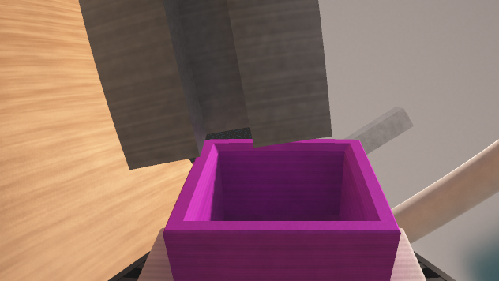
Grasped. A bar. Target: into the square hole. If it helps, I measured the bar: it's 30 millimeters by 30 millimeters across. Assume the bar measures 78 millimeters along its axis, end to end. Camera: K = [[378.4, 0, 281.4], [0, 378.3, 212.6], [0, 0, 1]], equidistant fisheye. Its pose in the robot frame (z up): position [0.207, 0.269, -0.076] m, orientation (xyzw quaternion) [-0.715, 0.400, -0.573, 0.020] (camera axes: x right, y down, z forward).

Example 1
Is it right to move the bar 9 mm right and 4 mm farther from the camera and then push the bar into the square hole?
No. Swing the bar's back end 7.9 degrees right, pivoting on its tip. Roll it 3.4 degrees clockwise, as seen from its back end. Then make that move, and push it straight in.
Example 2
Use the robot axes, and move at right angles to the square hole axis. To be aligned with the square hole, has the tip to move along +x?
Yes
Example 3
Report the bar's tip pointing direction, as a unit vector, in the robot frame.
[0.03, -0.88, -0.48]
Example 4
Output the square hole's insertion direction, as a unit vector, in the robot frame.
[0.00, -0.80, -0.60]
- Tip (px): [232, 116]
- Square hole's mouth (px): [281, 174]
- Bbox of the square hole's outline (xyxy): [193, 145, 370, 216]
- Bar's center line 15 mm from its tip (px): [216, 33]
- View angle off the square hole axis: 62.5 degrees
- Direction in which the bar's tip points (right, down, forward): [0.14, 0.81, 0.57]
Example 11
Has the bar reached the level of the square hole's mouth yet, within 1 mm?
No
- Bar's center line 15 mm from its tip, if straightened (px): [228, 32]
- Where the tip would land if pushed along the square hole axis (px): [236, 186]
